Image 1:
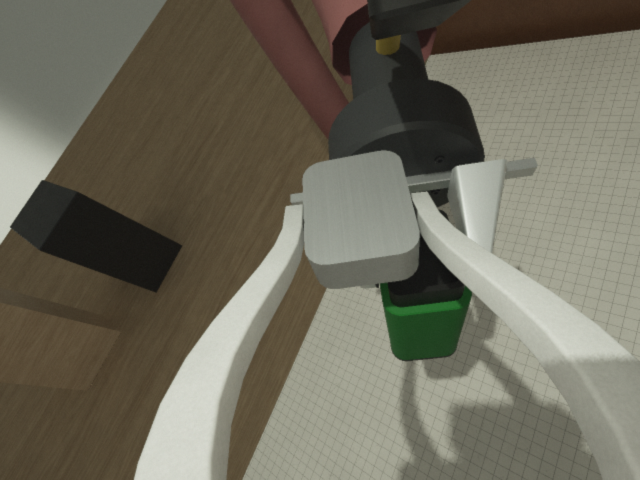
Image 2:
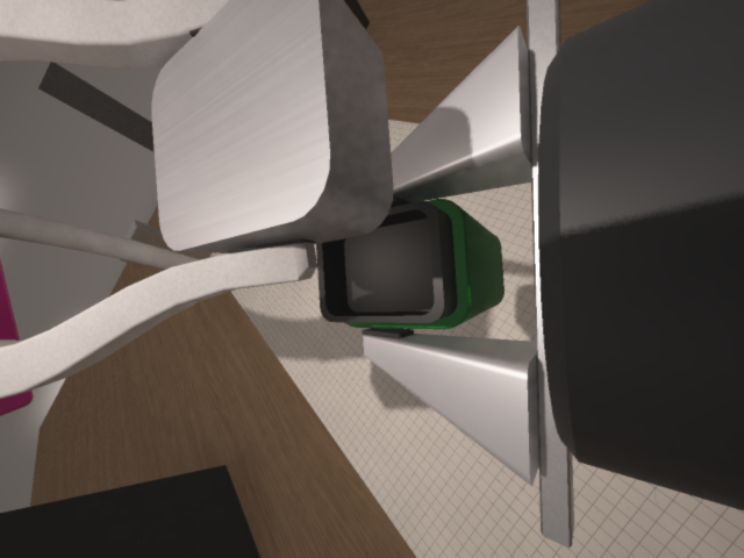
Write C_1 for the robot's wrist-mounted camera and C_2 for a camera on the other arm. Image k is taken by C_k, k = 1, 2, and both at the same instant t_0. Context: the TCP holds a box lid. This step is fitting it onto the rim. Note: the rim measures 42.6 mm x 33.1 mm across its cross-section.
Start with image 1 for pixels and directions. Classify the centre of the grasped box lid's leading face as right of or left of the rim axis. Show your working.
Leading end at (361,231), rim at (419,249)
Gap along the axis ≈ 25.7 mm
Pushed straight on, it lands at (368,262)
Its miss has a component of 52.0 px left
Scale that way ≈ 2.21 px/mm
Offset = 52.0 / 2.21 = 23.5 mm
Final answer: Left
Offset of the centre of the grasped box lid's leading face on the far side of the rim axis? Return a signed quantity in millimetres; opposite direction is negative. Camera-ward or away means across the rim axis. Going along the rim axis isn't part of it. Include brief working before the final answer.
Image 1: leading end at (361,231), rim at (419,249)
Image 2: leading end at (296,163), rim at (371,267)
Let g be the gap along the axis, d the offset away from image 1's camera, and s the offset to the right in image 1
s ≈ -23.5 mm
In image 1 it looks 6.8 mm out along the axis: 0.52 g + 0.85 d + 0.11 s = 6.8
In image 2 it looks 18.7 mm out along the axis: 0.52 g - 0.85 d - 0.07 s = 18.7
Solving: g = 25.4 mm, d = -4.5 mm
Final answer: -4.5
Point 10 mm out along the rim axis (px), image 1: (419,237)
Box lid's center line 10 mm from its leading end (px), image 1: (358,217)
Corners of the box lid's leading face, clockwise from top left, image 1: (312,195), (399,180), (422,277), (316,292)
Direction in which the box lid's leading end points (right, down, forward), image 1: [0.20, 0.55, 0.81]
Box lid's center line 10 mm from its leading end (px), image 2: (260,147)
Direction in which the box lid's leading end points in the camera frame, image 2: [0.53, -0.03, 0.85]
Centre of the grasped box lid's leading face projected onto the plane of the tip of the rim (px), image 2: (358,191)
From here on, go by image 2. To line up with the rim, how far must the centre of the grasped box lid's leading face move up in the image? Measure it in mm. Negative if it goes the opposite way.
-21.0
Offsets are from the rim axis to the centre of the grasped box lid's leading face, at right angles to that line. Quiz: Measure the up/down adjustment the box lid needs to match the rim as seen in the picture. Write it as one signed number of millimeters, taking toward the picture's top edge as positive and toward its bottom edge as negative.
-21.0 mm
